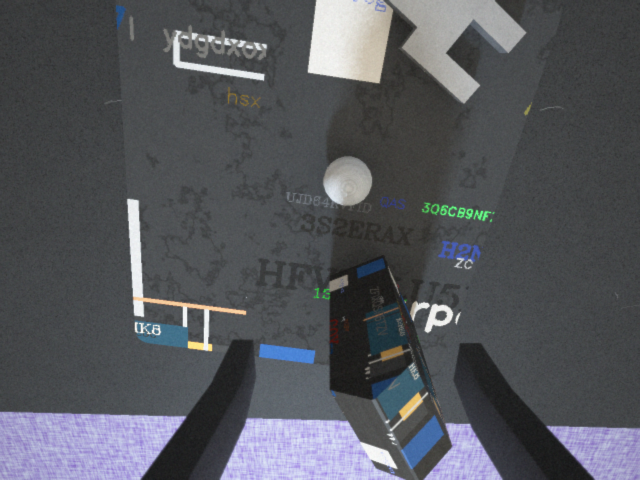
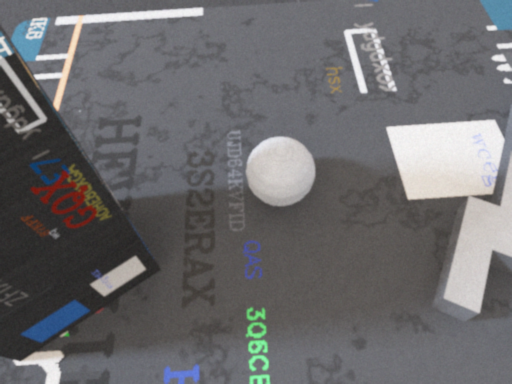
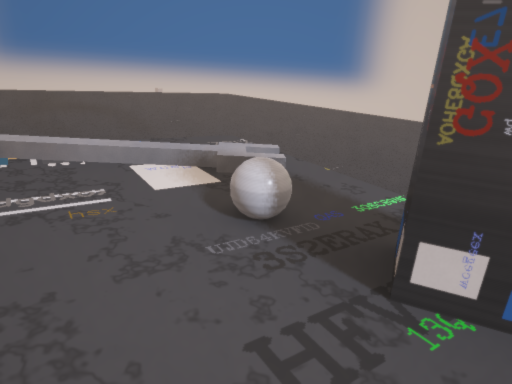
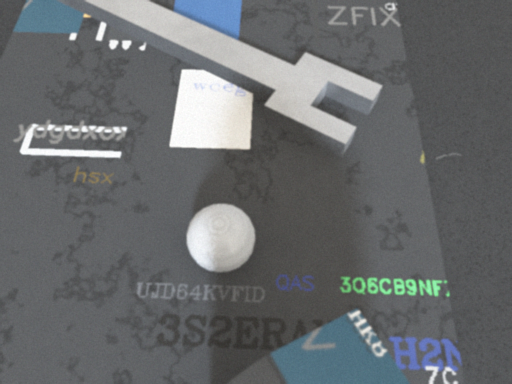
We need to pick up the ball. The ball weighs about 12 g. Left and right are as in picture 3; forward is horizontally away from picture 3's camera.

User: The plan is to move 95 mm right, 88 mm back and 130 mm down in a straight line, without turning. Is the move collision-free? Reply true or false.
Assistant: false
